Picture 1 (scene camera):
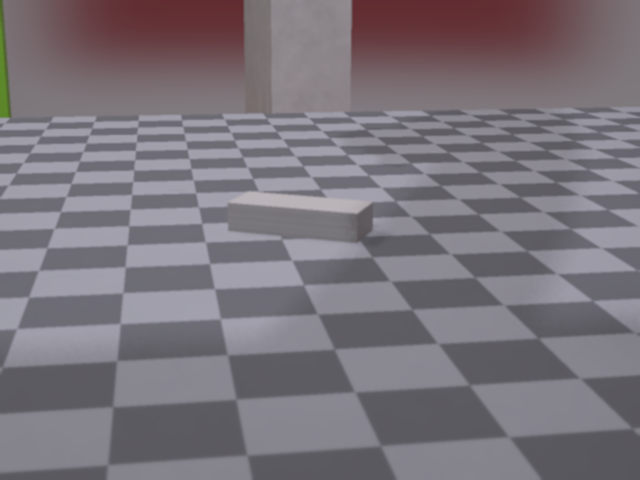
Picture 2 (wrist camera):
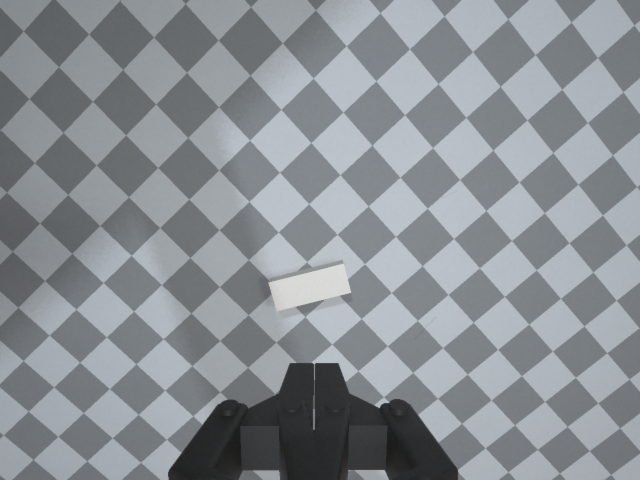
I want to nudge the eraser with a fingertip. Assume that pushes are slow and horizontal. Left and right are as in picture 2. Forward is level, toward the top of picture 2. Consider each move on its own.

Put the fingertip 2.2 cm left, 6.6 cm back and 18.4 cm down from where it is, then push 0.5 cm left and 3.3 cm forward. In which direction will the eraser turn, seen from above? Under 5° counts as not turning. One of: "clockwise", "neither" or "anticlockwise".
clockwise

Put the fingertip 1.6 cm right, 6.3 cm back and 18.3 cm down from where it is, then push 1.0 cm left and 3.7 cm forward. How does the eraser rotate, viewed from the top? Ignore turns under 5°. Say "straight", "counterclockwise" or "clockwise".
counterclockwise

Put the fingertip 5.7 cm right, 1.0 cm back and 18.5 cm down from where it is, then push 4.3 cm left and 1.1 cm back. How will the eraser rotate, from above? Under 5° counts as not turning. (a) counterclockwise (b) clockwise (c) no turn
c

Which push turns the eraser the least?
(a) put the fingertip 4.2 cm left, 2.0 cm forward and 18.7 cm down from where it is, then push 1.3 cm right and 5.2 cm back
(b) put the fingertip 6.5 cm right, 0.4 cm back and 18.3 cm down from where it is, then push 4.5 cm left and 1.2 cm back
(b)

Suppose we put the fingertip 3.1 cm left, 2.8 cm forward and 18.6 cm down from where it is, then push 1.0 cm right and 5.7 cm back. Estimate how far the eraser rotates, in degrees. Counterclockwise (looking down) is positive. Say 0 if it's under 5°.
30

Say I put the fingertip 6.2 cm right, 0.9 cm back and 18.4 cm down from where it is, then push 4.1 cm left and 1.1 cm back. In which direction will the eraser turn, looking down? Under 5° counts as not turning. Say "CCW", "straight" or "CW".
straight

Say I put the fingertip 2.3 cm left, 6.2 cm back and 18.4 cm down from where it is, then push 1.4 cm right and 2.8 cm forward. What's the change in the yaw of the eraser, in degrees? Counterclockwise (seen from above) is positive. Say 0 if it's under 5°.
-15

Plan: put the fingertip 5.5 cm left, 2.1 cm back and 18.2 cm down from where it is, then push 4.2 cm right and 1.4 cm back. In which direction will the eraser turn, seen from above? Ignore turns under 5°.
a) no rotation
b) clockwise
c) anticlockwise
c

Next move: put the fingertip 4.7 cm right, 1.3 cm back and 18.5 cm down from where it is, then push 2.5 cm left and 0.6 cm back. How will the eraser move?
It slides along with almost no turn.

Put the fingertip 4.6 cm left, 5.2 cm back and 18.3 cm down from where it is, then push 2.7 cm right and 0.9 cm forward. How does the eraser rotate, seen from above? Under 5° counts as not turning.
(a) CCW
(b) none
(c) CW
a
